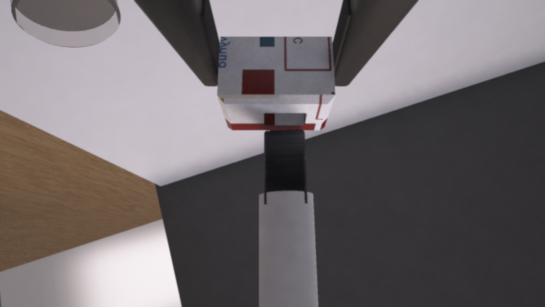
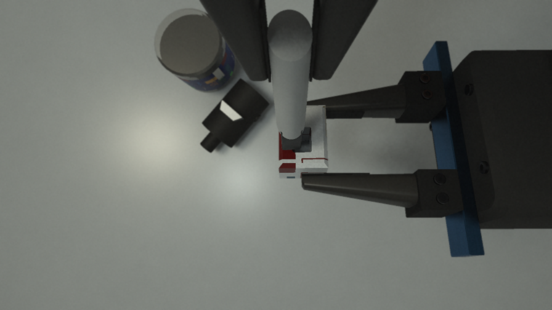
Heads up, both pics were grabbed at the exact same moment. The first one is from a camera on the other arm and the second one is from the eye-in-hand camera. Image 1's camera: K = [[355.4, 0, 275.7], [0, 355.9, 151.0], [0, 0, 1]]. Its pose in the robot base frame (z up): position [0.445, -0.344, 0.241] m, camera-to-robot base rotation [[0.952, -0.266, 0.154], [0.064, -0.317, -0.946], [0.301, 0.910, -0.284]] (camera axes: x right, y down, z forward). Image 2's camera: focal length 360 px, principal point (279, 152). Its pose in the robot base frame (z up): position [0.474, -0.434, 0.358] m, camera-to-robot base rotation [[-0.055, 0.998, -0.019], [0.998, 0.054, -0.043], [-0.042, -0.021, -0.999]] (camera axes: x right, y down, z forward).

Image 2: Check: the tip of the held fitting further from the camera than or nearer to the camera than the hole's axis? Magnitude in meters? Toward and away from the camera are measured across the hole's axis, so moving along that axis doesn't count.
Nearer, 0.0003 m
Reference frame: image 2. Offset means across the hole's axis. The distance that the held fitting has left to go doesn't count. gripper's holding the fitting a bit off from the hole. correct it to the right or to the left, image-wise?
to the right
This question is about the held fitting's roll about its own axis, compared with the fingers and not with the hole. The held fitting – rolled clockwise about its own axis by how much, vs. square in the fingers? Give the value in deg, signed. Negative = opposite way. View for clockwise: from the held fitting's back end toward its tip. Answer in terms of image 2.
-3
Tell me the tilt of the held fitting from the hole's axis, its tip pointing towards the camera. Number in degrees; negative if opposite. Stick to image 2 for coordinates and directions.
-1
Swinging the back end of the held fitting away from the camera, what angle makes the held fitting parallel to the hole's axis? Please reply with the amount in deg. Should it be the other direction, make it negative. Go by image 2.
1
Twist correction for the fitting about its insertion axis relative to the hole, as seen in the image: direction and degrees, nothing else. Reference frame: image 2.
clockwise 3°
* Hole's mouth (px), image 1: (284, 119)
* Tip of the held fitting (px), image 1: (284, 134)
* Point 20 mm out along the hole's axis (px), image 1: (285, 191)
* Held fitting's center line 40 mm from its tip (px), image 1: (288, 287)
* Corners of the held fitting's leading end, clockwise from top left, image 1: (264, 130), (303, 129), (303, 138), (267, 139)
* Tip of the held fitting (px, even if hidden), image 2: (290, 137)
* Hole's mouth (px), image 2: (301, 139)
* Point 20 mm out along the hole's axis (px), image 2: (303, 120)
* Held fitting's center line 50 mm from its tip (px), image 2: (290, 76)
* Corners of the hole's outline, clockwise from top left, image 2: (291, 127), (311, 126), (311, 152), (292, 152)
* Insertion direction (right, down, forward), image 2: [0.02, 0.32, 0.95]
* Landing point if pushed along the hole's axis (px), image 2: (290, 139)
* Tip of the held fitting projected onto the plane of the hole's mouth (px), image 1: (284, 125)
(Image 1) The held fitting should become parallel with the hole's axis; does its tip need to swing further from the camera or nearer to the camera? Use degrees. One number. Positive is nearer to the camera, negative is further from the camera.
-1
